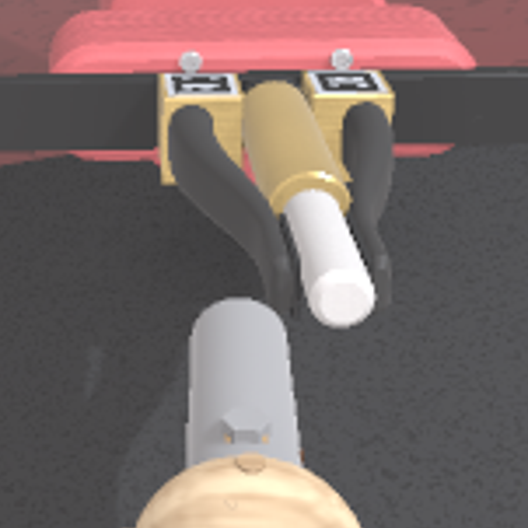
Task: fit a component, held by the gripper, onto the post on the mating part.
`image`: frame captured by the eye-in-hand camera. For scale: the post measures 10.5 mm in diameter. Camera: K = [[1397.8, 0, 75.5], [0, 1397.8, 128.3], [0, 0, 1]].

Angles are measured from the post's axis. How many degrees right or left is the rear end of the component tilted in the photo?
4° left.
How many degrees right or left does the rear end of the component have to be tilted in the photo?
4° right.
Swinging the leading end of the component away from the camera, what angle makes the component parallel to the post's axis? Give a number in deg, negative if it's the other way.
-2
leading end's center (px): (238,340)
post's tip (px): (343,302)
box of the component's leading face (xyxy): [191, 297, 286, 381]
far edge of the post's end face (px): (349,322)
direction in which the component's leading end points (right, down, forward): [0.09, -0.34, 0.94]
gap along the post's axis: 5 mm
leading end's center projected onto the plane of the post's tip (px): (235,326)
